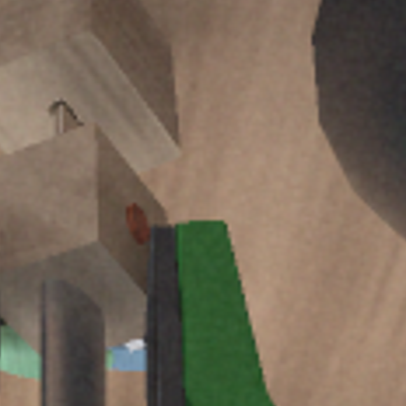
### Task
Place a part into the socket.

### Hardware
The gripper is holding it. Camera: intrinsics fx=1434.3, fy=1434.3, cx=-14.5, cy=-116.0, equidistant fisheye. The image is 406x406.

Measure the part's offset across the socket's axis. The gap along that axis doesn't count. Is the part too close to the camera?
Yes.
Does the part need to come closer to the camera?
No.
